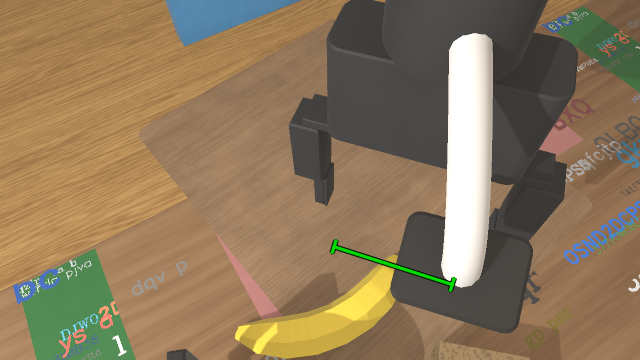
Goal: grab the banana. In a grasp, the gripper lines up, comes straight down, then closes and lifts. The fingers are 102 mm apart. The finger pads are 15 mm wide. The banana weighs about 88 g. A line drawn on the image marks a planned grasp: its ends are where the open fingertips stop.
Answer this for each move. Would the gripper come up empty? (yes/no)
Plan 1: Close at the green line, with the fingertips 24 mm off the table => yes
